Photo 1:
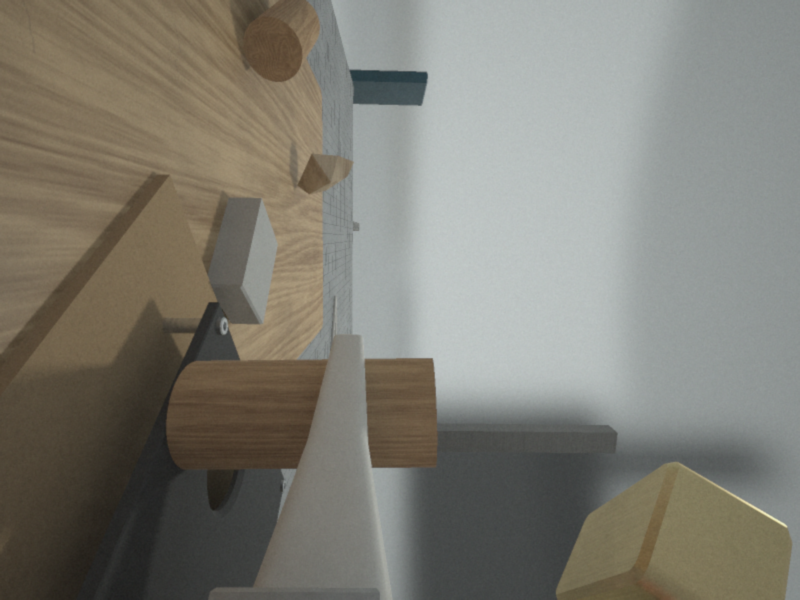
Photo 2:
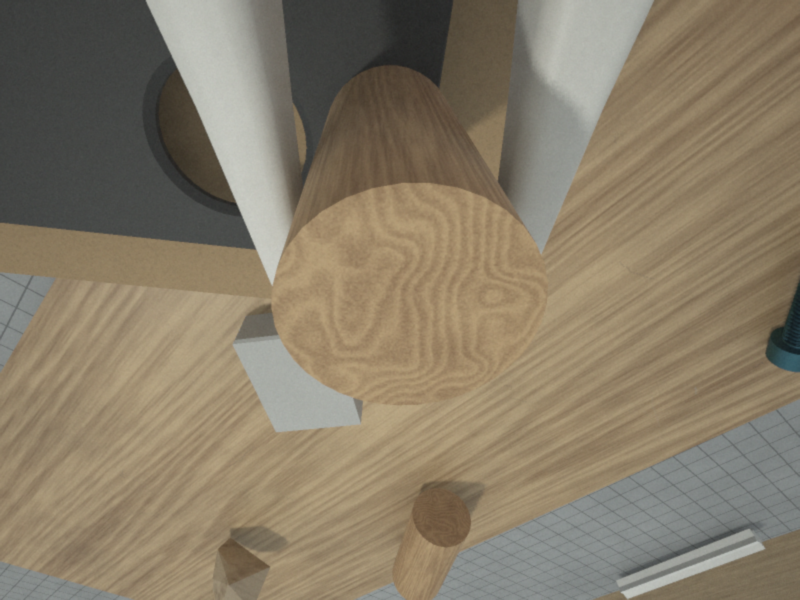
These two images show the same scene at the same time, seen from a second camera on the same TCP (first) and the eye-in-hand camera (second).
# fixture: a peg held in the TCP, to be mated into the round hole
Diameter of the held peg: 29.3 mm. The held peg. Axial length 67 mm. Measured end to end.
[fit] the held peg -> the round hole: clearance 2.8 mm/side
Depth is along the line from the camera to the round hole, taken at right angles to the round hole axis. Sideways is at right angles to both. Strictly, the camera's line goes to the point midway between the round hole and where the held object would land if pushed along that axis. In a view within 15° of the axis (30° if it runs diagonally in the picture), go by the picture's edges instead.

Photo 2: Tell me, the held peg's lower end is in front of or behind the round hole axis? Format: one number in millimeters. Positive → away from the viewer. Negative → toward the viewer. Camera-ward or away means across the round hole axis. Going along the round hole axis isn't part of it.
-22.8
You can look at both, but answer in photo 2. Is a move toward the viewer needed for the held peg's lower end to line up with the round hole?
No
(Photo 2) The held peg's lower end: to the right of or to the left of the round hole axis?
Right
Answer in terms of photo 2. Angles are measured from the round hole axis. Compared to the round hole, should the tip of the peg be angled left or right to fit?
Right.
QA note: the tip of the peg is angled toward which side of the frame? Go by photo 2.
Left
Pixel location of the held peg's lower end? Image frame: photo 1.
[195, 413]
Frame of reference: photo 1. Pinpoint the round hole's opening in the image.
[230, 456]
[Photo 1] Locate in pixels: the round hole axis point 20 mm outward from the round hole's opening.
[287, 456]
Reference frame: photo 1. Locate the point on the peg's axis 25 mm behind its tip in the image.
[284, 412]
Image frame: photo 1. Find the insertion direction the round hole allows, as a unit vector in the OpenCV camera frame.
[-1.00, -0.02, -0.02]
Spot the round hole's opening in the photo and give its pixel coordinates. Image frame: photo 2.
[230, 140]
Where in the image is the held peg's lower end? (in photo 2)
[390, 136]
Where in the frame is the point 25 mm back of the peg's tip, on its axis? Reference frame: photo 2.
[394, 175]
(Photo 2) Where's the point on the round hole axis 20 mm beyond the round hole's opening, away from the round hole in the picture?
[198, 170]
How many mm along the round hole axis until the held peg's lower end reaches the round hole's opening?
0.9 mm
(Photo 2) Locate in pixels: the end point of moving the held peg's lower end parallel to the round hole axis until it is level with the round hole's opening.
[390, 135]
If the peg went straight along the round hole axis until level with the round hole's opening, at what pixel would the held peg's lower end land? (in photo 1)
[192, 413]
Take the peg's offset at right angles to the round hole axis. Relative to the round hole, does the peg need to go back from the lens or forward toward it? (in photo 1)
Back from the lens, 35.5 mm.
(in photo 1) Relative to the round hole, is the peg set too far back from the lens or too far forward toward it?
Too far forward toward the lens, 35.5 mm.
